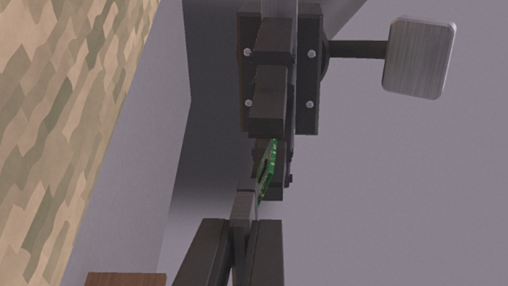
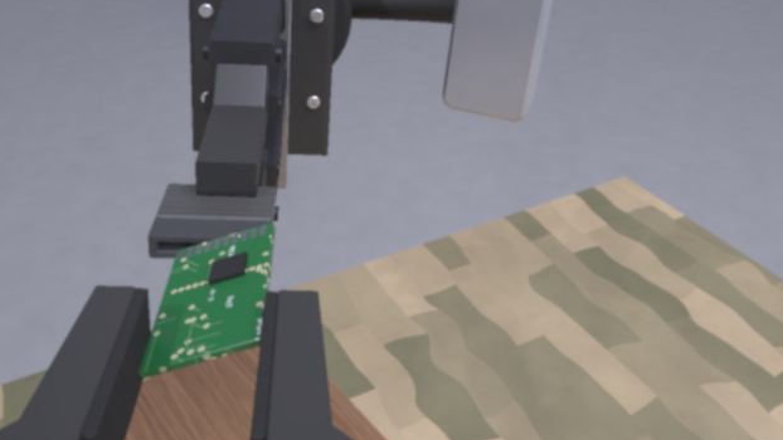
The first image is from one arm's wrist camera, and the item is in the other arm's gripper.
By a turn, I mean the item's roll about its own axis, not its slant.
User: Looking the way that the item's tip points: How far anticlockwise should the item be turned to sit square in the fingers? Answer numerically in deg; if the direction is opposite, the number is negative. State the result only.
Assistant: -21.0
